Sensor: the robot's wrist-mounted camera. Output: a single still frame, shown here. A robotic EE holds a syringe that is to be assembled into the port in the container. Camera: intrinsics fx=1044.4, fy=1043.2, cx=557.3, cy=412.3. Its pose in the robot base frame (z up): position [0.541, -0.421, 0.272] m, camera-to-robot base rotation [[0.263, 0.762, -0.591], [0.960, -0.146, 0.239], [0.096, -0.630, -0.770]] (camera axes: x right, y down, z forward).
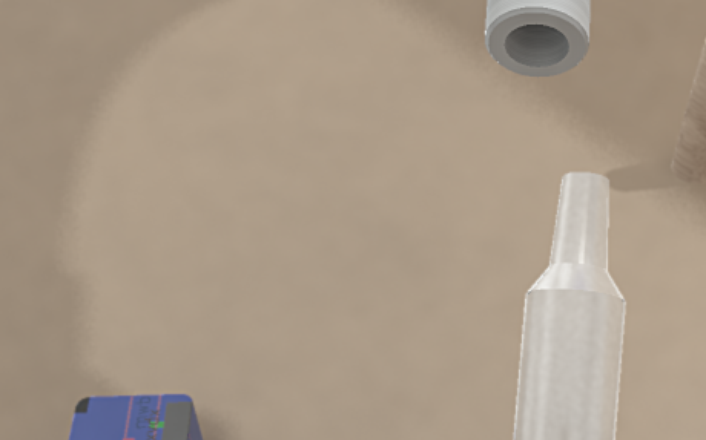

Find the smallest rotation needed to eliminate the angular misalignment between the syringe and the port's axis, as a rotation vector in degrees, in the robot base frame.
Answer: [-3, -15, 2]
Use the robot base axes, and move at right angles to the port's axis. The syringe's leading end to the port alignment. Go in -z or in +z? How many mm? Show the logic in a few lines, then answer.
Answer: Move right ≈ -5.5 mm, along [0.29, 0.96, 0.07]
Move away from the camera ≈ -0.1 mm, along [-0.31, 0.16, -0.94]
z: -5.5 × 0.07 + -0.1 × -0.94 = -0.3 mm
So: -z, 0.3 mm
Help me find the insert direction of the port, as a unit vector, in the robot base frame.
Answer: [-0.91, 0.25, 0.34]
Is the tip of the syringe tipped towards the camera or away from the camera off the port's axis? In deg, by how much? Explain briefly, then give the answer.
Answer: If it were straight, the syringe would be seen about 58° from end-on
It's seen about 73° from end-on
Its rear end leans 73 - 58 = 15° away from the camera, so its tip points towards the camera
So: towards, 15°
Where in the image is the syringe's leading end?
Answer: (585, 179)
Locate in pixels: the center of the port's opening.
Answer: (536, 46)
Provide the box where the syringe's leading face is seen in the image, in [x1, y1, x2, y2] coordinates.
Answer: [562, 172, 608, 186]
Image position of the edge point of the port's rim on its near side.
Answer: (536, 24)
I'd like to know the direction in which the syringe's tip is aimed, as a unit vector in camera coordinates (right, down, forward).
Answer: [0.08, -0.99, 0.07]
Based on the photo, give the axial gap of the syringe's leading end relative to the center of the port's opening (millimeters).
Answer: 15.8 mm
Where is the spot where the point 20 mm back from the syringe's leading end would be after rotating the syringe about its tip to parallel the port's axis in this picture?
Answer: (580, 364)
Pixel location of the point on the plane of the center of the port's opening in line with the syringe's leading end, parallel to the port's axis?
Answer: (588, 48)
